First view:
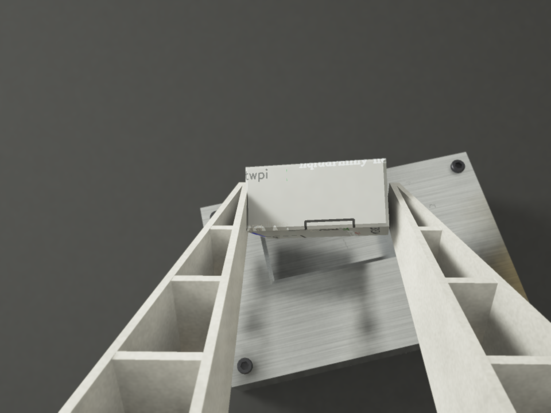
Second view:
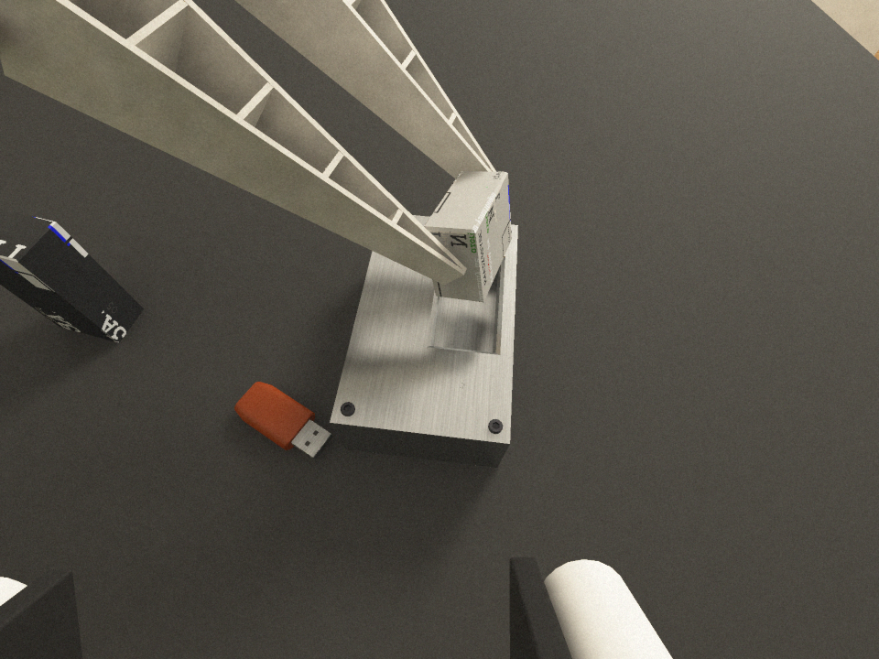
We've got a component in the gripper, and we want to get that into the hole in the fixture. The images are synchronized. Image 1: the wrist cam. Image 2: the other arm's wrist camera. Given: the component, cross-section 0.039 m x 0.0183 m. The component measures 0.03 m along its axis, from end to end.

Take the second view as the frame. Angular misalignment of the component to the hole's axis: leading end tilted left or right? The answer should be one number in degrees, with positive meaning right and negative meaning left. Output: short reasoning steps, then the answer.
Leading end at (475, 267)
30 mm back along its center line: (467, 197)
If it were straight, that would be at (483, 211)
The difference has a component of 18.6 px left
At about 2.98 px/mm, that's 18.6 / 2.98 = 6.2 mm
Its tail end leans asin(6.2 / 30) = 12° that way, so its leading end points right
So: 12
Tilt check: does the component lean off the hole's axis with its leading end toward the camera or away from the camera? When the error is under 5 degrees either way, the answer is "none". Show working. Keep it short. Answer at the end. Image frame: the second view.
If it were straight, the component would be seen about 39° from end-on
It's seen about 53° from end-on
Its tail end leans 53 - 39 = 14° away from the camera, so its leading end points toward the camera
So: Toward
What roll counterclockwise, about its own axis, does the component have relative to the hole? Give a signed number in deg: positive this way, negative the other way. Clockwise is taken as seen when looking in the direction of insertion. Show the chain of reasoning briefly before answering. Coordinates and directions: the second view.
Across its leading end, its midline runs from (455, 265) to (496, 269)
Matched to the hole, that would run from (454, 268) to (497, 266)
So it's rolled about 13° clockwise
So: -13
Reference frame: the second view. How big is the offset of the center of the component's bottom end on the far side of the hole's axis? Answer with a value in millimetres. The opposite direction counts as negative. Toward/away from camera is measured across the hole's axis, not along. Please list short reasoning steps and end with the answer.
The second view: leading end at (475, 267), hole at (468, 298)
The first view: leading end at (326, 209), hole at (329, 231)
Let g be the gap along the axis, d the offset away from the second view's camera, and s the offset to the right in the second view
s ≈ 1.4 mm
In the second view it looks 12.3 mm out along the axis: 0.57 g + 0.82 d - 0.01 s = 12.3
In the first view it looks -2.5 mm across the axis (right is positive): -0.91 d - 0.42 s = -2.5
Solving: g = 18.6 mm, d = 2.1 mm
So: 2.1
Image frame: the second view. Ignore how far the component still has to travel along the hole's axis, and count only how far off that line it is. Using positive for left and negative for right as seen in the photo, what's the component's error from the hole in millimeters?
-1.4 mm
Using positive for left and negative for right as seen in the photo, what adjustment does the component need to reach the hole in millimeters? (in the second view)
+1.4 mm
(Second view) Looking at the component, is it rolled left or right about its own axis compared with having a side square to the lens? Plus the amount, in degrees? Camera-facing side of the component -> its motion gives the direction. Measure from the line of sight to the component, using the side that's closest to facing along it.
Left, 22 degrees
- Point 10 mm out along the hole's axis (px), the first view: (331, 221)
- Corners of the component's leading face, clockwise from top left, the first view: (270, 187), (382, 181), (385, 232), (271, 236)
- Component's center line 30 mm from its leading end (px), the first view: (314, 195)
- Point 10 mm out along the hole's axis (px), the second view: (470, 284)
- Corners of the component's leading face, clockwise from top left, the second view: (470, 238), (509, 241), (482, 302), (439, 296)
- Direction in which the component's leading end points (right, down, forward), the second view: [0.16, 0.70, 0.69]
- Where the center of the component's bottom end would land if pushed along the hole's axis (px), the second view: (472, 295)
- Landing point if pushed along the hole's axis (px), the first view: (322, 228)
